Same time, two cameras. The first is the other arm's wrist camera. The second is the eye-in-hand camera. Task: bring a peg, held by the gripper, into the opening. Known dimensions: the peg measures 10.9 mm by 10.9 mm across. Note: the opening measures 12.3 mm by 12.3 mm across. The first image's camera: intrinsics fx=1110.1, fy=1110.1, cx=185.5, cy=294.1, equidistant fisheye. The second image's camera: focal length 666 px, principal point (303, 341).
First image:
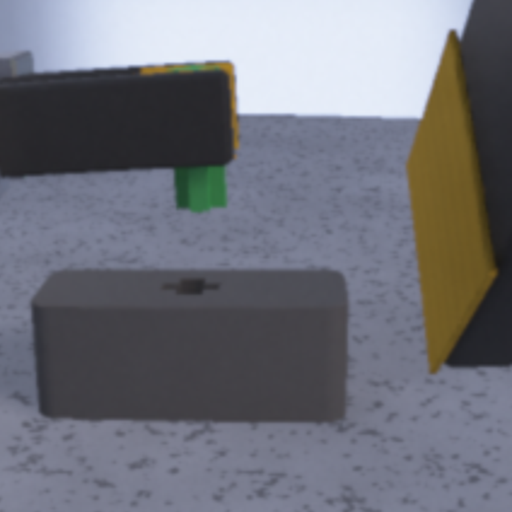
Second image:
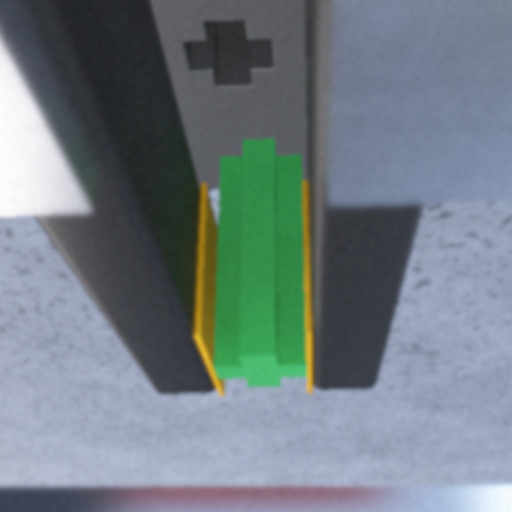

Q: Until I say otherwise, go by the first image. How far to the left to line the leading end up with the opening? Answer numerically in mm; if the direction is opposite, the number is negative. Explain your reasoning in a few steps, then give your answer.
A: Leading end at (202, 206), opening at (190, 286)
Gap along the axis ≈ 16.8 mm
Pushed straight in, it lands at (203, 280)
Its miss has a component of 13.1 px to the right
Scale that way ≈ 4.55 px/mm
Offset = 13.1 / 4.55 = 2.9 mm
Final answer: 2.9
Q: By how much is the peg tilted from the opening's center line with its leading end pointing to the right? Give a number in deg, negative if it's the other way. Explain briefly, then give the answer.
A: Leading end at (202, 206)
30 mm back along its center line: (192, 69)
If it were straight, that would be at (198, 68)
The difference has a component of 6.0 px to the left
At about 4.71 px/mm, that's 6.0 / 4.71 = 1.3 mm
Its tail end leans asin(1.3 / 30) = 2° that way, so its leading end points to the right
Final answer: 2
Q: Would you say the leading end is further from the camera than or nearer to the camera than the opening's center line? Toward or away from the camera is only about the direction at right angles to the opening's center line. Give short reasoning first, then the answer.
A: The first image: leading end at (202, 206), opening at (190, 286)
The second image: leading end at (262, 165), opening at (229, 56)
Let g be the gap along the axis, d the offset away from the first image's camera, and s the offset to the right in the first image
s ≈ 2.9 mm
In the first image it looks 17.3 mm out along the axis: 0.96 g + 0.29 d = 17.3
In the second image it looks 4.7 mm across the axis (right is positive): 0.98 d + 0.22 s = 4.7
Solving: g = 16.8 mm, d = 4.1 mm
Final answer: Further
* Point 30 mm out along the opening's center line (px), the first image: (187, 150)
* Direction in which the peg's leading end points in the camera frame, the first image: [0.07, 0.95, 0.29]
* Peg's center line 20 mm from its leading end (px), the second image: (261, 295)
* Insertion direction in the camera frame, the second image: [-0.02, -0.94, 0.35]
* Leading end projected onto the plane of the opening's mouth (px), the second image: (261, 68)
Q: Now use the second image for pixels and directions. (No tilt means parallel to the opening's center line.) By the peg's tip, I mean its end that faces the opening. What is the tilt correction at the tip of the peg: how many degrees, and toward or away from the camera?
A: 2° toward the camera
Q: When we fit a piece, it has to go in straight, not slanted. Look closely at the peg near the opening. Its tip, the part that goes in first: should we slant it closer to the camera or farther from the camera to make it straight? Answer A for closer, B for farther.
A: A
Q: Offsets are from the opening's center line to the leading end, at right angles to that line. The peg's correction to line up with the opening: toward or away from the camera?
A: Toward
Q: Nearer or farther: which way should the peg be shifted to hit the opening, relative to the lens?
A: Nearer
